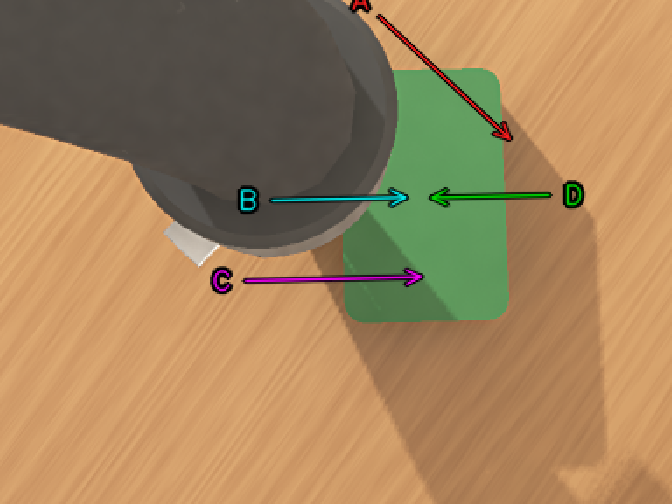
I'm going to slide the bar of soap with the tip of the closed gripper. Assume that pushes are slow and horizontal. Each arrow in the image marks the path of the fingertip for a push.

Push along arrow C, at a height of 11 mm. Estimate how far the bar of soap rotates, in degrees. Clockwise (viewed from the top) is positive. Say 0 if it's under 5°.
-31

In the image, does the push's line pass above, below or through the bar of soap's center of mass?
Below it

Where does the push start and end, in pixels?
From (245, 280) to (420, 276)
